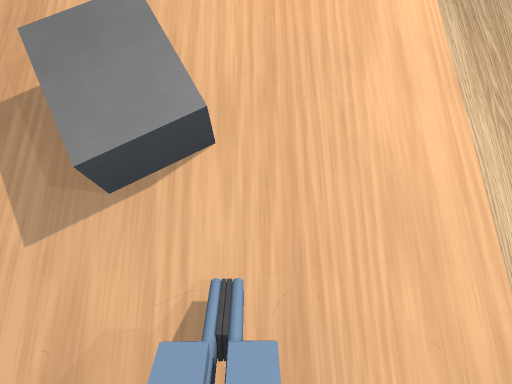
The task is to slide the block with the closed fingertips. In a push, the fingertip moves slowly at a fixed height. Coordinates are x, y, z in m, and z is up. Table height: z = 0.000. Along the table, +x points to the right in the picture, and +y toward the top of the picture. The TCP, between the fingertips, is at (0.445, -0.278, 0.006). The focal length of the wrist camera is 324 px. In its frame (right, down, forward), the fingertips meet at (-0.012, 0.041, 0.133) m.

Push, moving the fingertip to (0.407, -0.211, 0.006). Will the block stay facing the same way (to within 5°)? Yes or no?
Yes

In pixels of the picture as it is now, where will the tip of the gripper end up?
(152, 143)

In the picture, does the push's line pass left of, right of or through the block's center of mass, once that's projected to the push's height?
Through it

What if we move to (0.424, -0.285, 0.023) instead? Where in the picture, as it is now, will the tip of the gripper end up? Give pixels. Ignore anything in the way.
(164, 311)

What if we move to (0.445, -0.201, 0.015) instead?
(230, 115)

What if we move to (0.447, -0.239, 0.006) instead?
(234, 201)

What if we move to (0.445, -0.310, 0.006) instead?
(225, 381)
